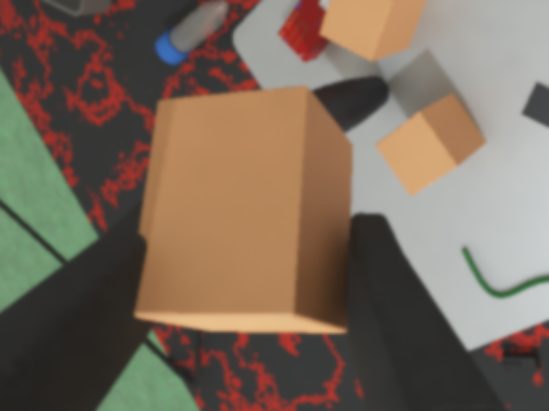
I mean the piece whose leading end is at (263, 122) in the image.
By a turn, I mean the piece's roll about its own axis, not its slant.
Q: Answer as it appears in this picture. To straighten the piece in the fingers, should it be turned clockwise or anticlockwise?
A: clockwise
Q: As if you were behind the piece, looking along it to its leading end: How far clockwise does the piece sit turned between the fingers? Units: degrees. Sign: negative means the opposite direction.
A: -20
